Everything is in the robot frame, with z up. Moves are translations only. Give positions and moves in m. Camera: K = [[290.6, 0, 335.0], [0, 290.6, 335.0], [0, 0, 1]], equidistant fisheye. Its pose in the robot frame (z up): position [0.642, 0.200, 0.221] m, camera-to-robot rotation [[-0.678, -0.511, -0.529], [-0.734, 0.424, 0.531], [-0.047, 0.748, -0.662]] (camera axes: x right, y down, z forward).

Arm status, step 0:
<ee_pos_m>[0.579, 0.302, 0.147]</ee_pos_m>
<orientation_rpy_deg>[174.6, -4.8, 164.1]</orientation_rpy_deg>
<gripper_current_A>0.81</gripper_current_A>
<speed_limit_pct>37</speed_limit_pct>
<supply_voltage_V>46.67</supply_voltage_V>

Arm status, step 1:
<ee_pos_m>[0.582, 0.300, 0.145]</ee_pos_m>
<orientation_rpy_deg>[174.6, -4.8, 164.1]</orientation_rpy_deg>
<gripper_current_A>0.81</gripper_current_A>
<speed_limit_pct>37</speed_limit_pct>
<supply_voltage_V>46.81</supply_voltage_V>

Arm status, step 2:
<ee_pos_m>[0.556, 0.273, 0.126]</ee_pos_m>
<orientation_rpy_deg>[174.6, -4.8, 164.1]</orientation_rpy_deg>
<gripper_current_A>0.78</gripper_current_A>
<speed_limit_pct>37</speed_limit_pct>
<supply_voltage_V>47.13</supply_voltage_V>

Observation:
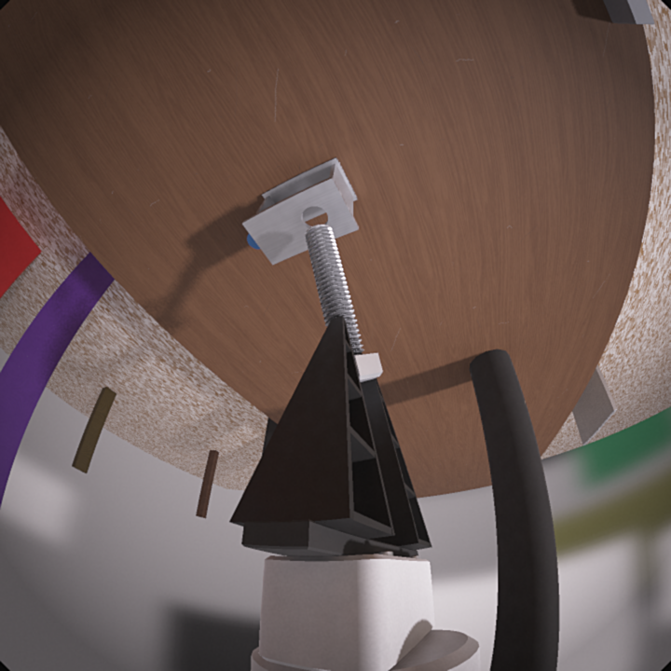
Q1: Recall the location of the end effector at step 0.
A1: [0.579, 0.302, 0.147]
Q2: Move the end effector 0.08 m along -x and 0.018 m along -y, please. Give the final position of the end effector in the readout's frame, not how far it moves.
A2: [0.476, 0.255, 0.126]
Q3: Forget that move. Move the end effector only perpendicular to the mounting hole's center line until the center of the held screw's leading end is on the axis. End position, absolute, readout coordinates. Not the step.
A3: [0.558, 0.276, 0.126]
